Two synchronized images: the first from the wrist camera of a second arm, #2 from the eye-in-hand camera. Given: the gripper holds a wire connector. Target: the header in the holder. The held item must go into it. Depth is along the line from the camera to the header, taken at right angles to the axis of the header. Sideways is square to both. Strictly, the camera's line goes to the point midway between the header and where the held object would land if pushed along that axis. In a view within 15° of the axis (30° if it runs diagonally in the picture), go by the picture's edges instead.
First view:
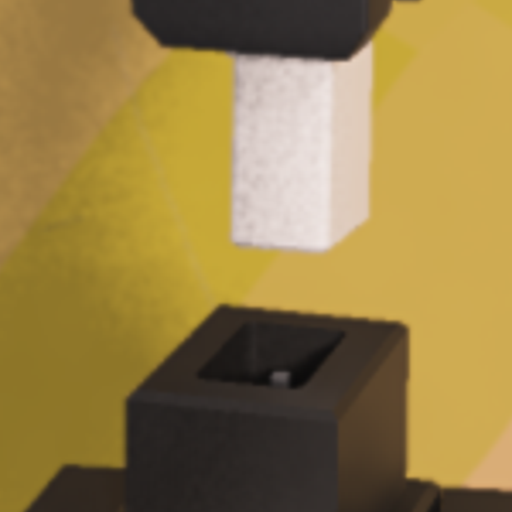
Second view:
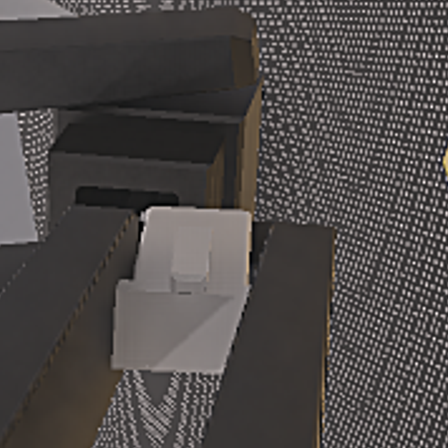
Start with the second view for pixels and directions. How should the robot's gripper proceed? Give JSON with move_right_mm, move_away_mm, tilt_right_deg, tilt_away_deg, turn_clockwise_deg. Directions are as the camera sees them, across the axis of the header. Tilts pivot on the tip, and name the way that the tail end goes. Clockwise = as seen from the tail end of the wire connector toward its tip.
{"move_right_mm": -5.7, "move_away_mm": 2.8, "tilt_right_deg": -4, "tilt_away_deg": 3, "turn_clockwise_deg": 0}
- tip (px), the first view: (301,234)
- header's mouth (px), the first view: (272,354)
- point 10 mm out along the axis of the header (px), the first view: (274,152)
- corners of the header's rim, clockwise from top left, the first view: (246,320), (349,330), (301,390), (191,378)
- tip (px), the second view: (198,238)
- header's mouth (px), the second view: (125,221)
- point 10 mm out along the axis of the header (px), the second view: (102,265)
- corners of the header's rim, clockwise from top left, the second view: (75,185), (179,193), (176,258), (72,249)
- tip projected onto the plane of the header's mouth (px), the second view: (205,221)
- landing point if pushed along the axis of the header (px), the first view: (300,310)
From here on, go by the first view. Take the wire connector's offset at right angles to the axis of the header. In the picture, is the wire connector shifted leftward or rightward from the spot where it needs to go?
It's shifted rightward.
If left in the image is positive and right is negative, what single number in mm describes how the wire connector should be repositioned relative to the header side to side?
+1.3 mm
